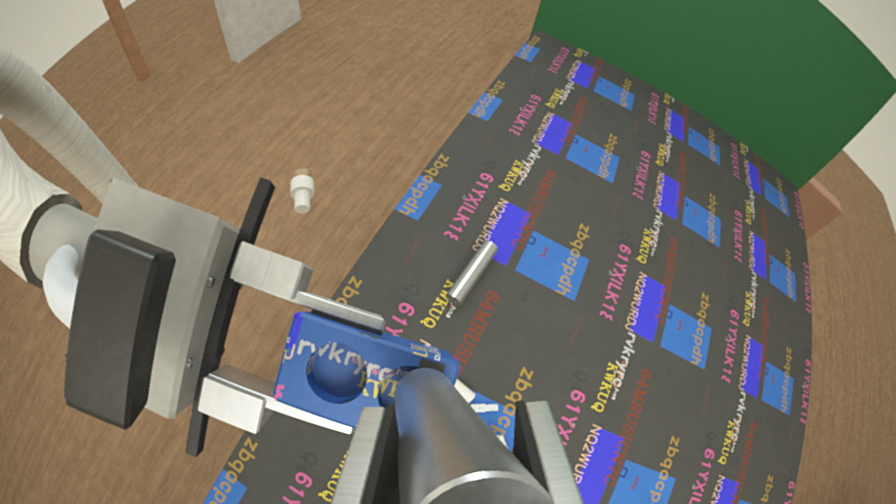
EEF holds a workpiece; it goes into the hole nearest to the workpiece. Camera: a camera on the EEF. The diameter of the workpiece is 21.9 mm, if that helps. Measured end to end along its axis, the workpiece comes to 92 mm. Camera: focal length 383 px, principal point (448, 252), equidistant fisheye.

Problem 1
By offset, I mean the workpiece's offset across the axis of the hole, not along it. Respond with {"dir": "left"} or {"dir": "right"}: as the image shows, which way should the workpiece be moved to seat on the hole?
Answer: {"dir": "left"}

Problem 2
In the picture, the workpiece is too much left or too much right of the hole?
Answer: Too much right

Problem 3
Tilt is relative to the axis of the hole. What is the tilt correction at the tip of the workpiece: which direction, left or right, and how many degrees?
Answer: Right, 2°

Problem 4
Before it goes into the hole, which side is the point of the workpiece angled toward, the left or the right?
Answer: It's angled toward the left.

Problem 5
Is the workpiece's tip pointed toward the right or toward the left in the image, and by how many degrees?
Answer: Toward the left, 2°

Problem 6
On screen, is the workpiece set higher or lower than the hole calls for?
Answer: higher

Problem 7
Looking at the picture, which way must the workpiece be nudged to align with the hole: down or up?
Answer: Down

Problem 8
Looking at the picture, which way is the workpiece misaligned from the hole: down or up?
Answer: Up
